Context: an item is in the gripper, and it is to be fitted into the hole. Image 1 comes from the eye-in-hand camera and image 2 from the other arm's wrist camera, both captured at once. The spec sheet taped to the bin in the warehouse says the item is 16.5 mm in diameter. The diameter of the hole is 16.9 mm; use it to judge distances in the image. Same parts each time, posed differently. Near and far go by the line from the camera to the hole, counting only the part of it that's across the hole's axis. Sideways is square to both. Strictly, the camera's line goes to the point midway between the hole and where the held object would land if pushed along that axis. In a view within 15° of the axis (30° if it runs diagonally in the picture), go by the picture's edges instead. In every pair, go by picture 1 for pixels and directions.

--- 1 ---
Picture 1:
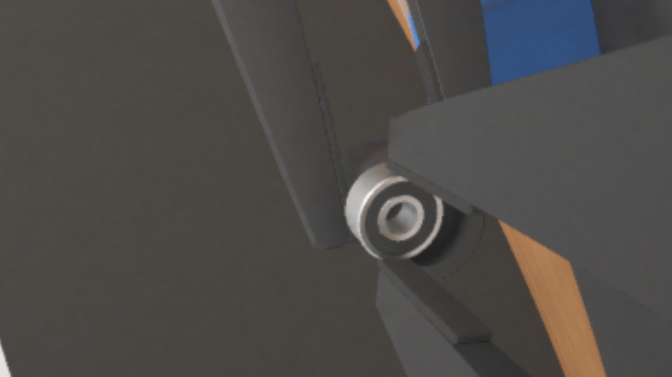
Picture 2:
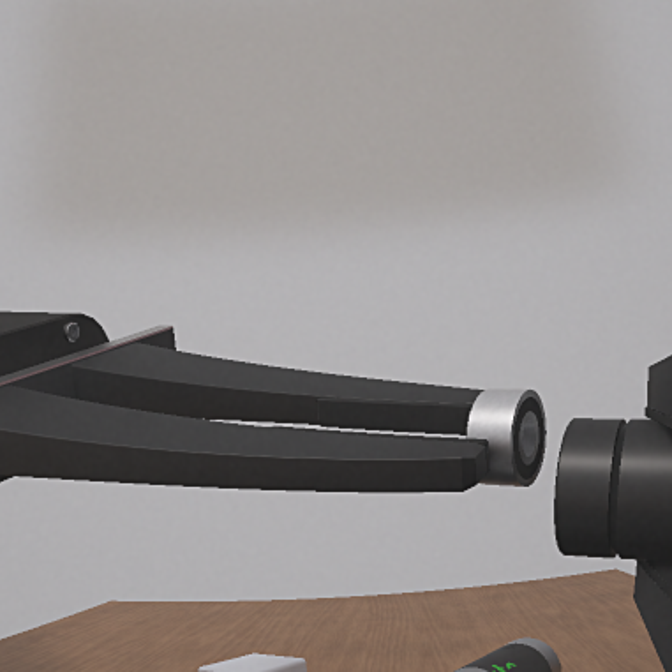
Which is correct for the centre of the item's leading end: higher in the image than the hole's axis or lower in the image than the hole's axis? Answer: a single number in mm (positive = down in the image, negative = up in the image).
-5.8
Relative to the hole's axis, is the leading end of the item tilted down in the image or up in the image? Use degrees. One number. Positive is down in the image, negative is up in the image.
-7
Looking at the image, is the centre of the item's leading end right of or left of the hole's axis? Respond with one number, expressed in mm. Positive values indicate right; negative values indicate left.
-10.8
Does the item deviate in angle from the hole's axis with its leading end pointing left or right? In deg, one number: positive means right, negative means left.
-3
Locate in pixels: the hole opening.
(429, 224)

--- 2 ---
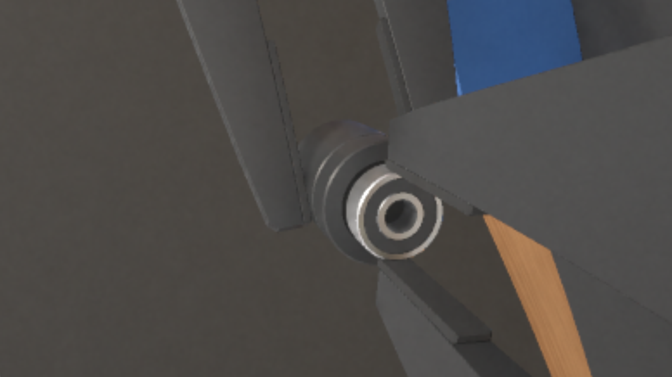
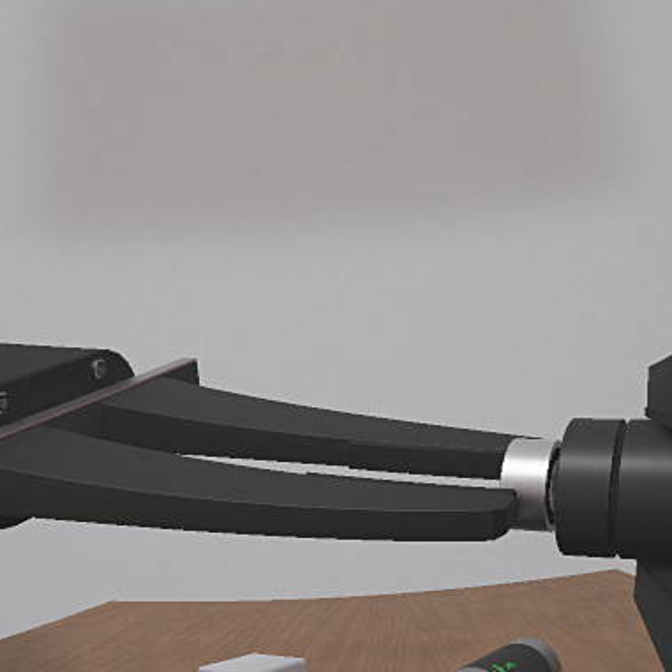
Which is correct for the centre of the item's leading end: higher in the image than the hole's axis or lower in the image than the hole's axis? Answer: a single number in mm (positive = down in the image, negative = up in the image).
0.0
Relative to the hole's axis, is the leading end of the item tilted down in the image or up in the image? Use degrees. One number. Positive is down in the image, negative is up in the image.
0
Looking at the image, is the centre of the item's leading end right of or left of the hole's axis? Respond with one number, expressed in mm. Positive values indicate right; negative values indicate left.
0.0
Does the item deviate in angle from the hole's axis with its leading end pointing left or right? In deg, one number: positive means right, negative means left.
0
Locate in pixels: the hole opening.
(384, 204)

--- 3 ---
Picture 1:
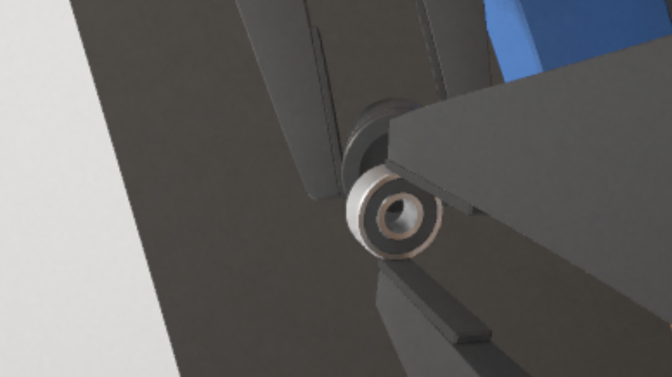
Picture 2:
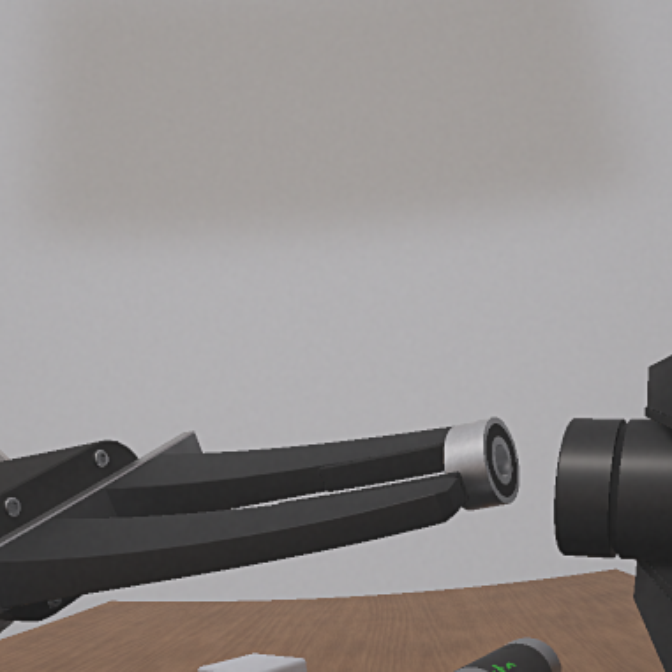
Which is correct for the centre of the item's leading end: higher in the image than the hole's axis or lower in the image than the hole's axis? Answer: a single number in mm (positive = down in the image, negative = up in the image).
4.4
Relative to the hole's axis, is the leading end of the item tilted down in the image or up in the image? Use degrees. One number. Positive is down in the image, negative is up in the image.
0
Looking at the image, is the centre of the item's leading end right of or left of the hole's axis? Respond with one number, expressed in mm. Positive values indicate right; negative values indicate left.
-2.6
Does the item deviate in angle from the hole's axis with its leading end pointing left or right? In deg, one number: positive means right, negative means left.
-15
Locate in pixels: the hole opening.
(400, 171)

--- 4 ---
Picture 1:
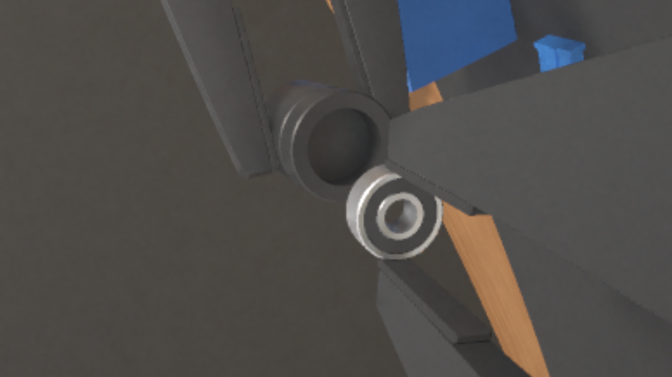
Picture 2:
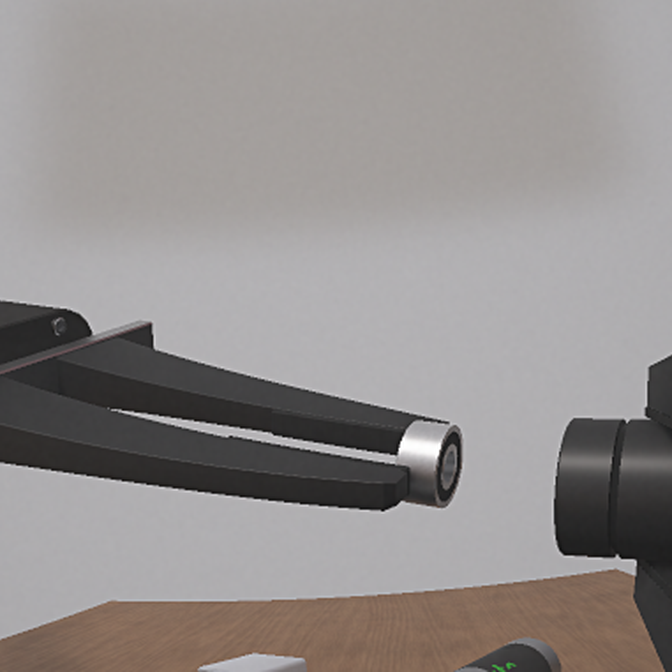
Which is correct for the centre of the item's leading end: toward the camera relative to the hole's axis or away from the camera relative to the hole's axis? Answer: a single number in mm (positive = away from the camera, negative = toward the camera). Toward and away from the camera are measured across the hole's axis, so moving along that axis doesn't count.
4.1
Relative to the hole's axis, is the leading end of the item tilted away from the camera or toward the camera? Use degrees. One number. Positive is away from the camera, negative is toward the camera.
4
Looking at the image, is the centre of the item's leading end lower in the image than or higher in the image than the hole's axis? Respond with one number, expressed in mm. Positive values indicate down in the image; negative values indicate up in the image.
6.7
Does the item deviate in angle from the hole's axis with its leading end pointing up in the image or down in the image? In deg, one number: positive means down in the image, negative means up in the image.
-2
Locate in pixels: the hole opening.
(345, 147)

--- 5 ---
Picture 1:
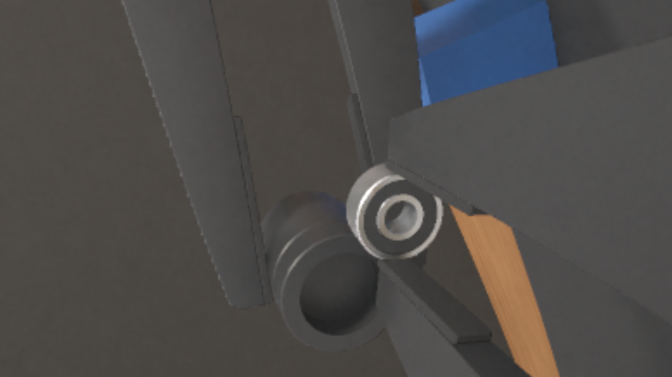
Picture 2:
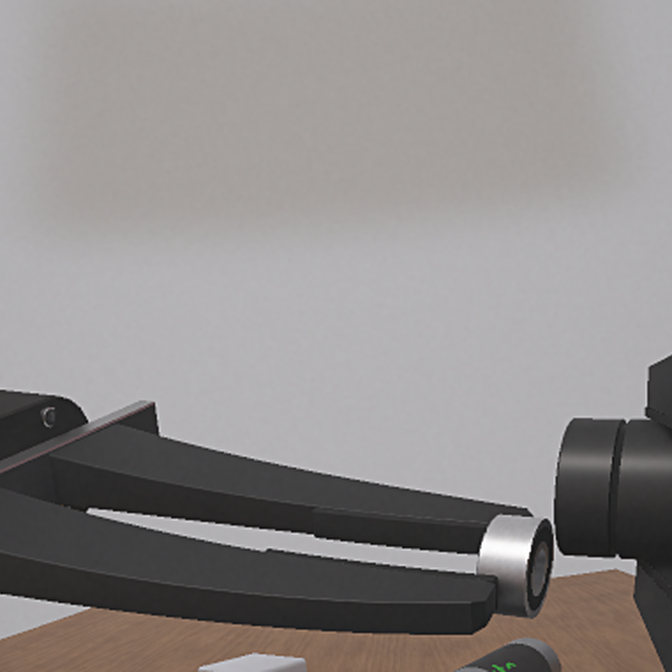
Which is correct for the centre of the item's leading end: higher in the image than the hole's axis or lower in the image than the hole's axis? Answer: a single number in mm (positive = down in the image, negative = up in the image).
-17.5
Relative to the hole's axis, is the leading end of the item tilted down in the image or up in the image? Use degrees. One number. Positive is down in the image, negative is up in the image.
-2
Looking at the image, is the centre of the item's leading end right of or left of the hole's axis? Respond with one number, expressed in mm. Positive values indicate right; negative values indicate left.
7.4
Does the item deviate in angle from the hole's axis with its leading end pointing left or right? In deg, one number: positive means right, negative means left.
0
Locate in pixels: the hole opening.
(343, 294)
